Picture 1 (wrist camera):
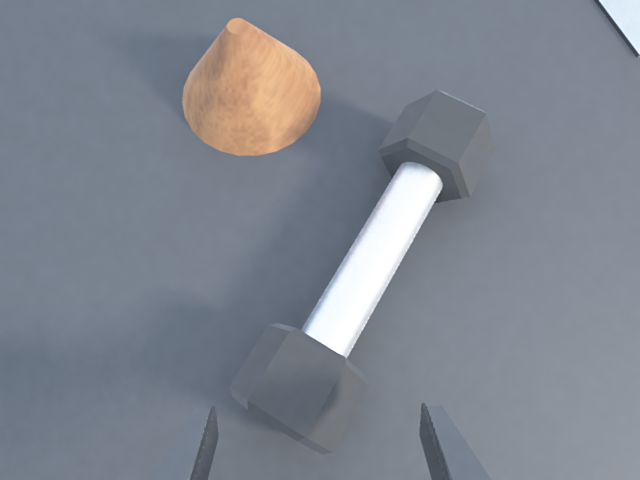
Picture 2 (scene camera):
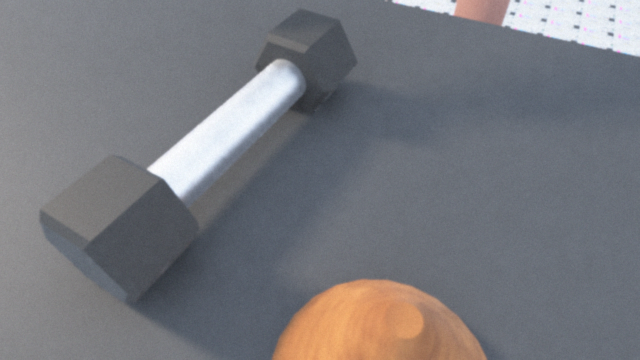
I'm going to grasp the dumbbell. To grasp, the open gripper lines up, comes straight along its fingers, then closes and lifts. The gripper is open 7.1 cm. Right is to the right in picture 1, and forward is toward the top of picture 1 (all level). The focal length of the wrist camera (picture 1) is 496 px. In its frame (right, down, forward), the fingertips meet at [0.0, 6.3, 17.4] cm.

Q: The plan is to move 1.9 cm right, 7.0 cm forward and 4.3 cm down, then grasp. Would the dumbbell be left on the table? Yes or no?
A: Yes

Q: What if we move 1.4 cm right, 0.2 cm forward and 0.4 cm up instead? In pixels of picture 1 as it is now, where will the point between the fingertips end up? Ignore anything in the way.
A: [359, 414]
